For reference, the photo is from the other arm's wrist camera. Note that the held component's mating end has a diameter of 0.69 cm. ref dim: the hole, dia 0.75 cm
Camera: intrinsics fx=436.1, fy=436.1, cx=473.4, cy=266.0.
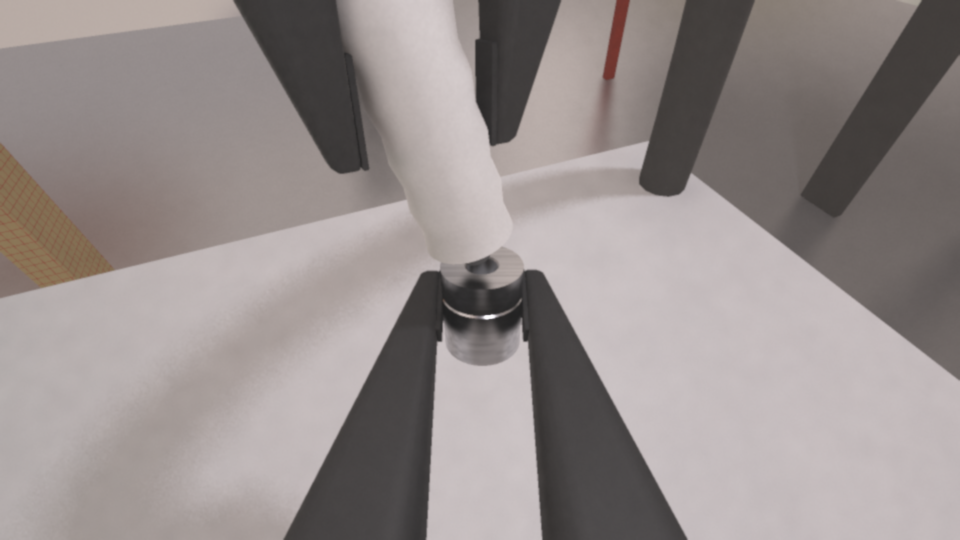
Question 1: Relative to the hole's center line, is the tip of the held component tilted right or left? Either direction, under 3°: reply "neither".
Right
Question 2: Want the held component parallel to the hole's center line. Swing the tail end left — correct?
No
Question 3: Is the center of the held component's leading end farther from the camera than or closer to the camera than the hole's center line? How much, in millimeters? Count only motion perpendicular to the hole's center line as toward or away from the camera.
2 mm closer
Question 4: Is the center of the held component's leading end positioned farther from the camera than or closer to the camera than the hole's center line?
Closer
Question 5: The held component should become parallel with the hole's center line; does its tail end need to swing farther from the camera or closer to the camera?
Farther
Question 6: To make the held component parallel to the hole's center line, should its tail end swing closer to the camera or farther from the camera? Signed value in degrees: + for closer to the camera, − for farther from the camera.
-7.9
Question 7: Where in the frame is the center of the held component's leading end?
(476, 255)
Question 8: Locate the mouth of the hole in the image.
(481, 264)
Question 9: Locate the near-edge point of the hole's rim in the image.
(482, 273)
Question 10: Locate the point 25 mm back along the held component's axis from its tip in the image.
(442, 159)
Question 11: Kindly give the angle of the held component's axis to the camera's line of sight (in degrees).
52.0
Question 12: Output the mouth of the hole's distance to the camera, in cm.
10.3 cm
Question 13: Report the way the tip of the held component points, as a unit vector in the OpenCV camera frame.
[0.27, 0.73, 0.63]
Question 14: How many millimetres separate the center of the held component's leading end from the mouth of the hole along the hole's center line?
4 mm
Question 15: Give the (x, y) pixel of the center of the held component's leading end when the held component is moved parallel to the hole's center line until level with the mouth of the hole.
(476, 269)
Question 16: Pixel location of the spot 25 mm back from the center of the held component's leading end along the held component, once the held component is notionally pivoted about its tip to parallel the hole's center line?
(475, 148)
